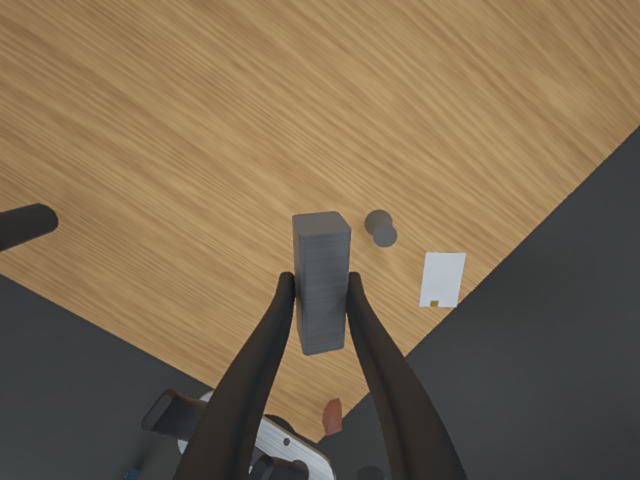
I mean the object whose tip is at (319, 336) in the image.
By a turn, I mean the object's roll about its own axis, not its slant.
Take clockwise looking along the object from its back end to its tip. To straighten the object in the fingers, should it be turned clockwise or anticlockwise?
Clockwise
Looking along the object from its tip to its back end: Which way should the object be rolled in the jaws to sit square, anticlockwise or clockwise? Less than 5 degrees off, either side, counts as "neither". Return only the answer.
Anticlockwise
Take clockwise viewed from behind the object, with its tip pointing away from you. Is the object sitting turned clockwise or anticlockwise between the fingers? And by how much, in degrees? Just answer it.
Anticlockwise, 14 degrees
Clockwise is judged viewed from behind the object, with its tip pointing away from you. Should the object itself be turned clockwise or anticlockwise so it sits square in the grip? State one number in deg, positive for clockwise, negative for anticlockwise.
14
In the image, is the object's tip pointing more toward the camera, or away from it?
Away
